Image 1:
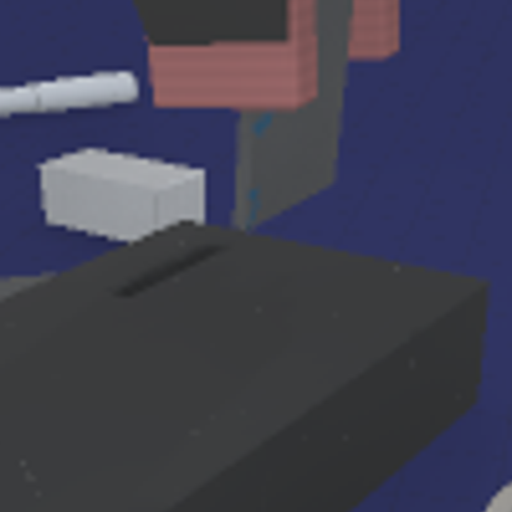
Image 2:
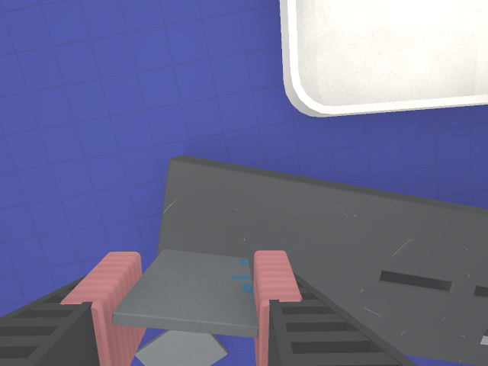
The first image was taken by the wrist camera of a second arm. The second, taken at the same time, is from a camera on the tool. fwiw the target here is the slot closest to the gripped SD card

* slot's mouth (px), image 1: (172, 267)
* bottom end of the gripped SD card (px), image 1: (285, 205)
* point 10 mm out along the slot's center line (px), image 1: (168, 199)
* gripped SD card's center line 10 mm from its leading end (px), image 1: (292, 131)
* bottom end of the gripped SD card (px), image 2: (205, 257)
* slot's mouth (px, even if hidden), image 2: (211, 293)
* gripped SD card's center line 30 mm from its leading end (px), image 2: (188, 318)
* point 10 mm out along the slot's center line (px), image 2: (208, 312)
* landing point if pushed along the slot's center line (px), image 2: (209, 241)
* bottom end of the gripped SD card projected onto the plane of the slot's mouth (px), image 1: (285, 282)
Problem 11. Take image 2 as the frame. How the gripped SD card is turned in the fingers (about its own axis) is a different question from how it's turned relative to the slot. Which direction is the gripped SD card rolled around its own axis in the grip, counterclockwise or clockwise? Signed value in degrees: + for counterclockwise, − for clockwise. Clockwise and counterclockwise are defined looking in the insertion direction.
-8
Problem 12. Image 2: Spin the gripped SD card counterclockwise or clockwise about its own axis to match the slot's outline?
clockwise
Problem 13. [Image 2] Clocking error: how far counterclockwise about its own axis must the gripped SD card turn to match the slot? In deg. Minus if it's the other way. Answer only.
-2
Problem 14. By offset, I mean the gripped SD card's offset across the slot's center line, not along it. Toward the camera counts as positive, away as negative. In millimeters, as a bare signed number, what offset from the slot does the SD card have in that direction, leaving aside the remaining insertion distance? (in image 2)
18.0
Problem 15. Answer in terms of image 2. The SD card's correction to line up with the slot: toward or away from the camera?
Away
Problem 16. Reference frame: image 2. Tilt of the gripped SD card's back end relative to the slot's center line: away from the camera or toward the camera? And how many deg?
toward, 6°
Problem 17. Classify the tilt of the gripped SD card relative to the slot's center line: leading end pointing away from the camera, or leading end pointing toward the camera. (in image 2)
away
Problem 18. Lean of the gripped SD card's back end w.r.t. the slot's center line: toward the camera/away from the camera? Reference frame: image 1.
toward
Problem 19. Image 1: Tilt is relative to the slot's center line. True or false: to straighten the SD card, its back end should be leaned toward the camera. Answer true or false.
false
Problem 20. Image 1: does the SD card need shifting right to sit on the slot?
no
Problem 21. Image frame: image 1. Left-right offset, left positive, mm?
-16.7 mm
